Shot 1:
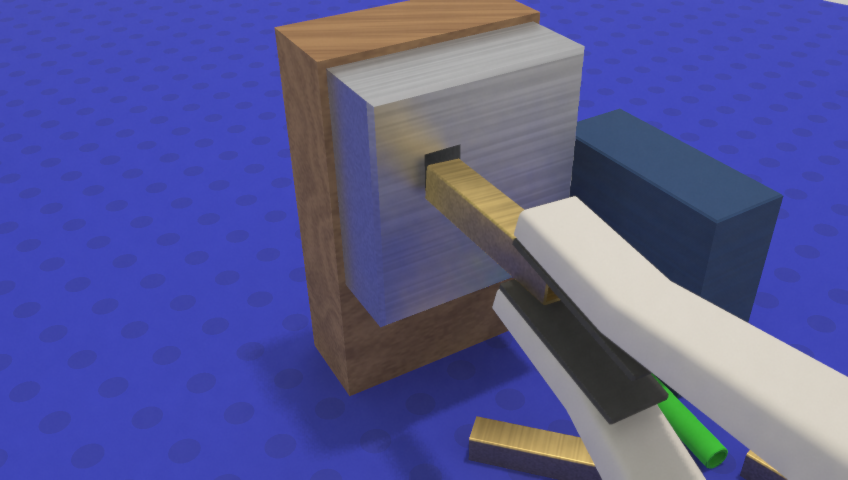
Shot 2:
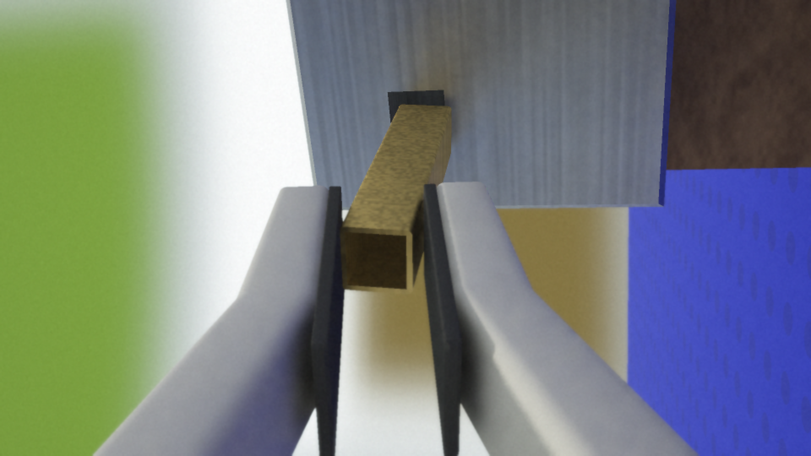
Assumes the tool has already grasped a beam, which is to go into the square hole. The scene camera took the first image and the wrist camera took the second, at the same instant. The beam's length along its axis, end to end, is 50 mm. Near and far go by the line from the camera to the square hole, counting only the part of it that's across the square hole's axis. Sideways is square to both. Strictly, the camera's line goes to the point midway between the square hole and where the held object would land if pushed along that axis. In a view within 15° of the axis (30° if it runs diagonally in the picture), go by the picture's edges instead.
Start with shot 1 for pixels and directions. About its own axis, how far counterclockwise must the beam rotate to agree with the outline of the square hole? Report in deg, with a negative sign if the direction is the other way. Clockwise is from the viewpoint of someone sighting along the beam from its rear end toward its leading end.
4

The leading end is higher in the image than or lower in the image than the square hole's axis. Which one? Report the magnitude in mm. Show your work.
Leading end at (442, 179), square hole at (442, 167)
Gap along the axis ≈ 2.6 mm
Pushed straight in, it lands at (437, 174)
Its miss has a component of 8.9 px down in the image
Scale that way ≈ 3.85 px/mm
Offset = 8.9 / 3.85 = 2.3 mm
=> 2.3 mm lower
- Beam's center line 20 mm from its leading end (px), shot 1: (485, 214)
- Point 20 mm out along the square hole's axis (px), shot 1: (485, 202)
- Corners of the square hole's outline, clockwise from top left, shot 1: (424, 154), (460, 144), (460, 180), (425, 191)
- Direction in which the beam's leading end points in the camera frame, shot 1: [-0.50, -0.49, 0.72]
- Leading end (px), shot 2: (425, 130)
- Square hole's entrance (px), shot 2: (417, 118)
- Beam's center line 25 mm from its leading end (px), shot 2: (404, 184)
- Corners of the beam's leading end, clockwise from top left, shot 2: (398, 104), (451, 106), (451, 156), (399, 153)
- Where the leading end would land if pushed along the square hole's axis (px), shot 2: (426, 125)

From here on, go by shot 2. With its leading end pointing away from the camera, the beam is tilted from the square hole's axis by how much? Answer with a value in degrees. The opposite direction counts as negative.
0
